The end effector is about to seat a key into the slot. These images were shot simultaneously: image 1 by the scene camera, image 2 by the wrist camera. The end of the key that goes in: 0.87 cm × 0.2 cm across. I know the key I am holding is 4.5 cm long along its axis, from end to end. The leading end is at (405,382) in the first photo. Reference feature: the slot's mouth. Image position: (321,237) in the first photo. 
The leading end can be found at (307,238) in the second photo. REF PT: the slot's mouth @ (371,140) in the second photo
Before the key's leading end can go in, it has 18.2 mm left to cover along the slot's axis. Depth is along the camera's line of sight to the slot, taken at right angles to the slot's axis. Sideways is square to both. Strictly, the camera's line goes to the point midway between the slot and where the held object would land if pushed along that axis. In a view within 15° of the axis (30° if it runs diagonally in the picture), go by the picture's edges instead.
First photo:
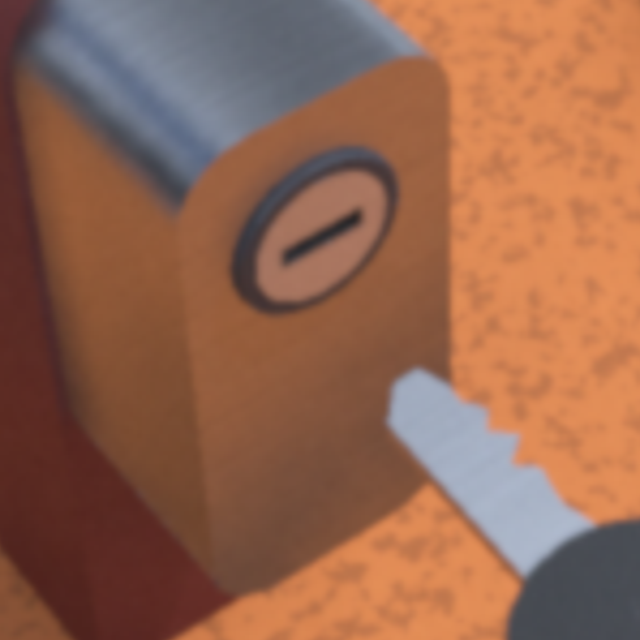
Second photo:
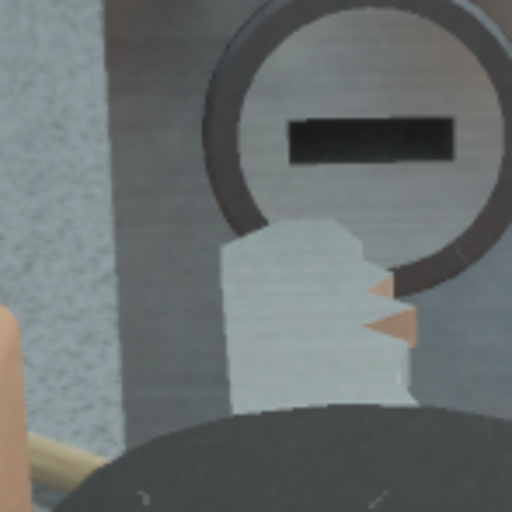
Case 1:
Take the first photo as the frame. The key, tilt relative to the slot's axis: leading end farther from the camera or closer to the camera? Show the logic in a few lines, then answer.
Leading end at (405,382)
30 mm back along its center line: (630,630)
If it were straight, that would be at (628,607)
The difference has a component of 20.5 px farther from the camera
At about 5.02 px/mm, that's 20.5 / 5.02 = 4.1 mm
Its rear end leans asin(4.1 / 30) = 8° that way, so its leading end points closer to the camera
So: Closer
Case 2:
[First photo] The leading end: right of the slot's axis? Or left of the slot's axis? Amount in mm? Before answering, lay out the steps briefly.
Leading end at (405,382), slot at (321,237)
Gap along the axis ≈ 18.2 mm
Pushed straight in, it lands at (285,260)
Its miss has a component of 42.3 px left
Scale that way ≈ 10.9 px/mm
Offset = 42.3 / 10.9 = 3.9 mm
So: 3.9 mm left
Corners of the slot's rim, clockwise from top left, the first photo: (280,250), (361,205), (362,224), (281,269)
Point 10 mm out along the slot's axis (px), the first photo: (386,301)
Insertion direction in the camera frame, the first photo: [-0.60, -0.57, 0.56]
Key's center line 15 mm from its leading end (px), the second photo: (328,374)
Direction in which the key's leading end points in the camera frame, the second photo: [-0.11, -0.49, 0.86]
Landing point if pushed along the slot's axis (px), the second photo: (297,150)
